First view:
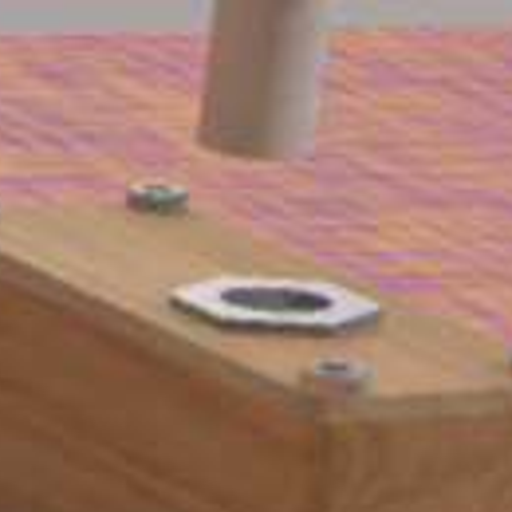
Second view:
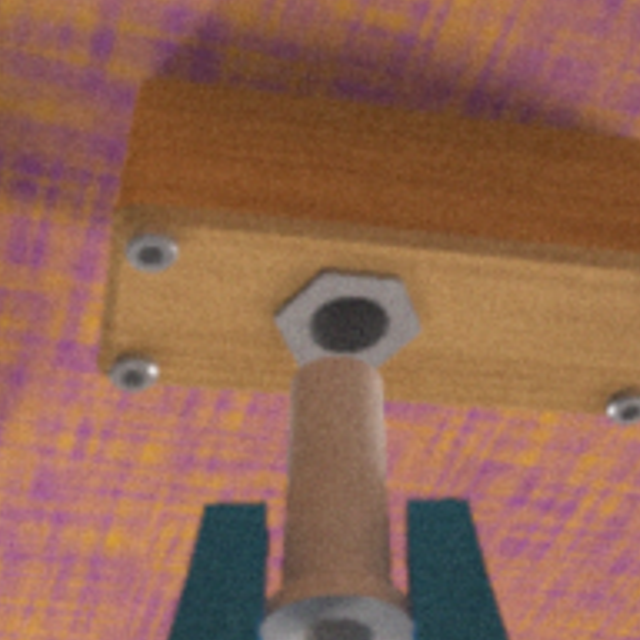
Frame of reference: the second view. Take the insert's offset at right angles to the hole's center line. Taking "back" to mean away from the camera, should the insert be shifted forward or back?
back

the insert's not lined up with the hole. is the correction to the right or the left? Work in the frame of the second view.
to the right

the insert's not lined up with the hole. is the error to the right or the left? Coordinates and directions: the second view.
to the left

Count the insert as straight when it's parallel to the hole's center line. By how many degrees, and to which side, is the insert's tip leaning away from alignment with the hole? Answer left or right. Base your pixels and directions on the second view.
3.7 degrees, right

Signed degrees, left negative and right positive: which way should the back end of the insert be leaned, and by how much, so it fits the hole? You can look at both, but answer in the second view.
+3.7°
